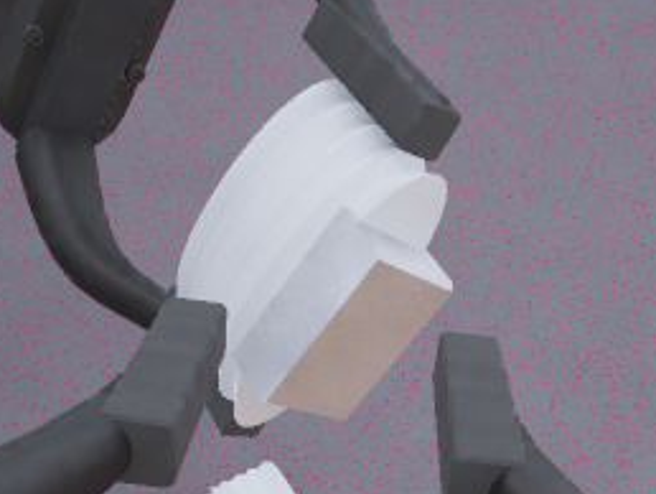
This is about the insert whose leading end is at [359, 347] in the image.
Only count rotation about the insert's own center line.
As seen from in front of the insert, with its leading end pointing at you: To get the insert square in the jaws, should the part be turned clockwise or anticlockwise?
Anticlockwise
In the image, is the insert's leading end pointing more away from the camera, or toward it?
Toward
